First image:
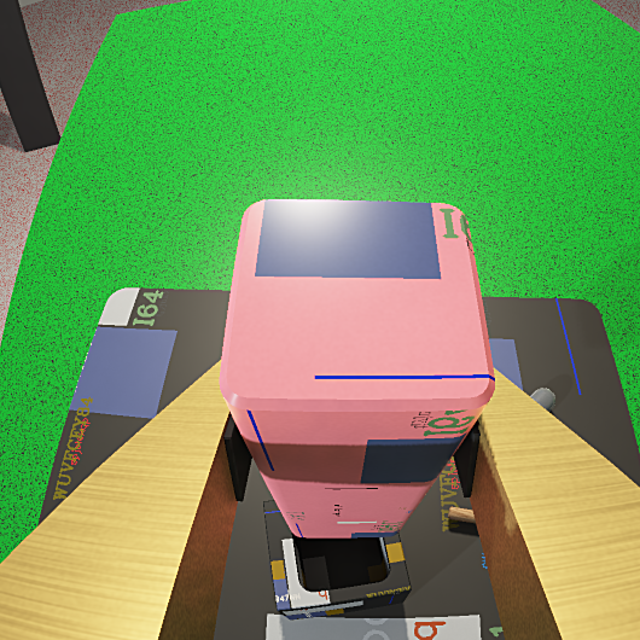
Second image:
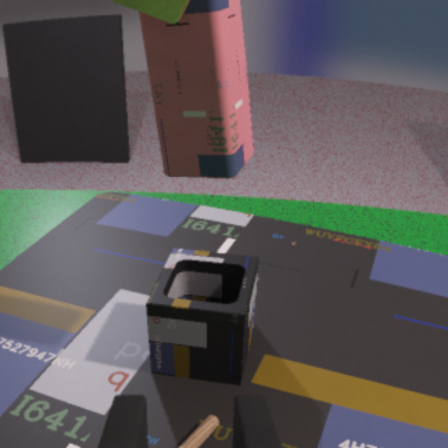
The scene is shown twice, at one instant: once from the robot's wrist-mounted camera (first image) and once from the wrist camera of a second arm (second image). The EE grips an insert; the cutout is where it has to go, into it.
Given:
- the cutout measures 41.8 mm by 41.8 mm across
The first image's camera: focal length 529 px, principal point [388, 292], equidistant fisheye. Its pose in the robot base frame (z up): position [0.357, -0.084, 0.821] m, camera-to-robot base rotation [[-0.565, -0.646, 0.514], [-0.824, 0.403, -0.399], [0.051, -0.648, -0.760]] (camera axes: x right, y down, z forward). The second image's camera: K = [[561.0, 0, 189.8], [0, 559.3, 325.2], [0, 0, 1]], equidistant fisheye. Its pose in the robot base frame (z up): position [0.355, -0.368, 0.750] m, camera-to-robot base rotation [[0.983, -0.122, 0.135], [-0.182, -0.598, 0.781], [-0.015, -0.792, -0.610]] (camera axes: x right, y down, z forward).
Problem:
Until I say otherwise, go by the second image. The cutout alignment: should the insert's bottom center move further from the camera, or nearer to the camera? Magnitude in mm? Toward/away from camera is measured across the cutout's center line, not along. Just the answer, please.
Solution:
5.3 mm further
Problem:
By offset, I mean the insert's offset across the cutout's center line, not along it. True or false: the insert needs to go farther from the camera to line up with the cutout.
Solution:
True
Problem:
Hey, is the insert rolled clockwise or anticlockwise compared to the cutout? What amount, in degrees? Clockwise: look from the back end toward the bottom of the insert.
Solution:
8 degrees clockwise
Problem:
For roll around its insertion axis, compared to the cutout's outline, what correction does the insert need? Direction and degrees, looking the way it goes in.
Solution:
Counterclockwise 8°
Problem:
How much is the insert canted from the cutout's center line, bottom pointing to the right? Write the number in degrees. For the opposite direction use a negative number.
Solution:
6
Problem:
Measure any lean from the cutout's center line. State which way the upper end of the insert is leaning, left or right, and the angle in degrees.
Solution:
Left, 6 degrees
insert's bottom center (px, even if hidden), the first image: [344, 485]
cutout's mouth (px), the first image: [339, 544]
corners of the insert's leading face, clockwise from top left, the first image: [295, 438], [392, 438], [397, 533], [293, 534]
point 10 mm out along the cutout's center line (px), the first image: [338, 539]
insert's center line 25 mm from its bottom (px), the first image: [345, 465]
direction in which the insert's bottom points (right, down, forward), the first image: [-0.09, 0.57, 0.82]
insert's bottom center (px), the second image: [210, 164]
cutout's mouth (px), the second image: [205, 280]
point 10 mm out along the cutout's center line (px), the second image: [205, 265]
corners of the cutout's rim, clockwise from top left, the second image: [178, 258], [247, 265], [236, 305], [160, 296]
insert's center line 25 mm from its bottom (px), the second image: [204, 116]
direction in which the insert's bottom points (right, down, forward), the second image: [0.12, 0.79, 0.60]
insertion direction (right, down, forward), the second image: [0.01, 0.79, 0.61]
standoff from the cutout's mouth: 72.1 mm
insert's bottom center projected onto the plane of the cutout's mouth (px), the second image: [209, 285]
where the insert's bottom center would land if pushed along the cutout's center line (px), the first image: [348, 536]
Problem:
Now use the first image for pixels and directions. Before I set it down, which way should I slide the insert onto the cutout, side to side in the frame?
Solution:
Left
